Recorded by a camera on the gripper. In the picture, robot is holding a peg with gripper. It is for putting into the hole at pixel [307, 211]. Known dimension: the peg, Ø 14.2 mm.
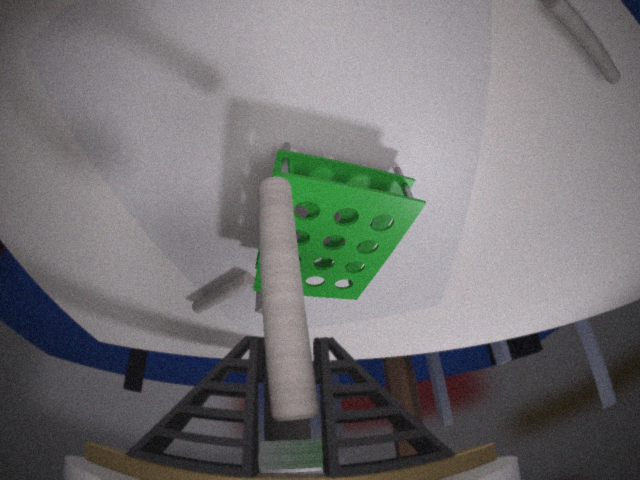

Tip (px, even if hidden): (274, 186)
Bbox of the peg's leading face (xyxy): [261, 176, 287, 195]
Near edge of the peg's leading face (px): (274, 176)
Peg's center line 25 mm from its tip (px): (277, 231)
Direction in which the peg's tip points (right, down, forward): [-0.14, -0.82, 0.56]
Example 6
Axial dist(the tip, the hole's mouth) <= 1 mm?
No
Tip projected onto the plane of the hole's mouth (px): (276, 170)
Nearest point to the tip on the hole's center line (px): (307, 227)
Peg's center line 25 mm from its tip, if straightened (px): (271, 227)
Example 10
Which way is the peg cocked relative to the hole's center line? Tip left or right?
Left
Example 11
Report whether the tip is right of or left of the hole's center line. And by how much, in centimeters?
1.58 cm left
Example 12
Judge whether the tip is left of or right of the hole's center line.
Left
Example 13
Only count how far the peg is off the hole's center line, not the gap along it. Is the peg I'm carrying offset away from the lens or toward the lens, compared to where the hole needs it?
It's offset toward the lens.
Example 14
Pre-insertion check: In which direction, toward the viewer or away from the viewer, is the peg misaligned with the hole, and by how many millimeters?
Toward the viewer, 26.6 mm
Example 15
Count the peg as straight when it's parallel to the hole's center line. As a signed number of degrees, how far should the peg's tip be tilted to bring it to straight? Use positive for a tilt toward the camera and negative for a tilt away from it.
-6°
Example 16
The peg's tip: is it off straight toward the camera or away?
Toward, by 6°.
